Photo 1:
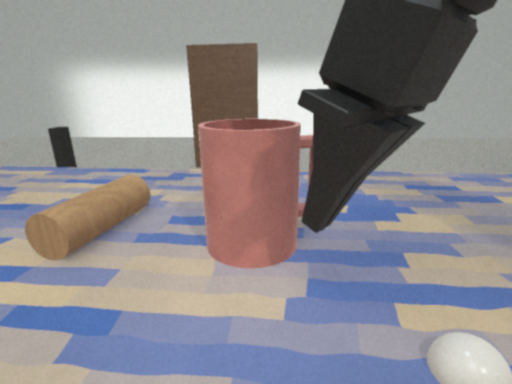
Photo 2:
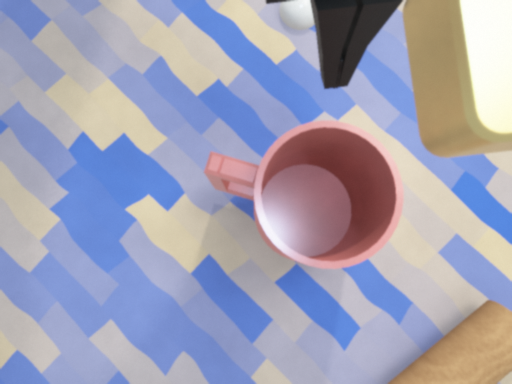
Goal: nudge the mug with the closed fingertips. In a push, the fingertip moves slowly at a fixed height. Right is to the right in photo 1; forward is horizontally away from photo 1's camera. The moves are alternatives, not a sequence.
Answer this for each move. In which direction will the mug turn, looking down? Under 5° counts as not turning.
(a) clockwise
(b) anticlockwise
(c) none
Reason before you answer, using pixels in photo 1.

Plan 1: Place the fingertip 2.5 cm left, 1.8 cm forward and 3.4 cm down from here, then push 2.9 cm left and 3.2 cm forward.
Center of mass: (258, 193)
Path: (269, 259) to (229, 237)
Looking along the push, its line passes 3.1 cm left of the center of mass.
Pushing on the left turns it clockwise.
Answer: a

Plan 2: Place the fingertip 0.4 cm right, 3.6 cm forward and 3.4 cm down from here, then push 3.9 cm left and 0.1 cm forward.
Center of mass: (258, 193)
Path: (309, 246) to (254, 246)
Looking along the push, its line passes 3.4 cm left of the center of mass.
Pushing on the left turns it clockwise.
Answer: a
